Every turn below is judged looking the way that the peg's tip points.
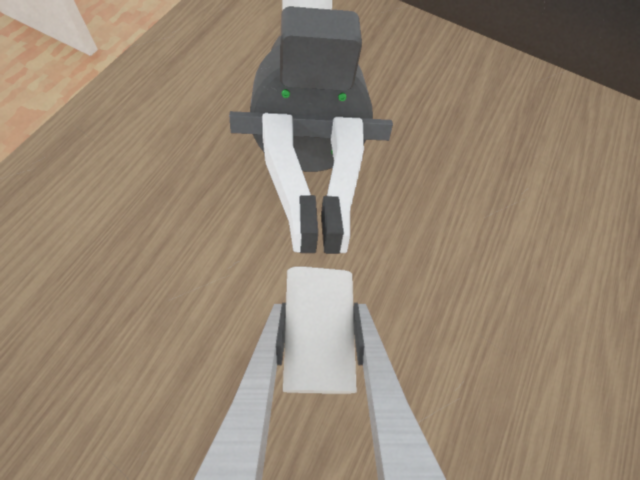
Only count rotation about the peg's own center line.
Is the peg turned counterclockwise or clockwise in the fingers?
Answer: clockwise
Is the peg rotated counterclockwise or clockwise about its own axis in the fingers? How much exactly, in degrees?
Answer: clockwise, 13.4 degrees
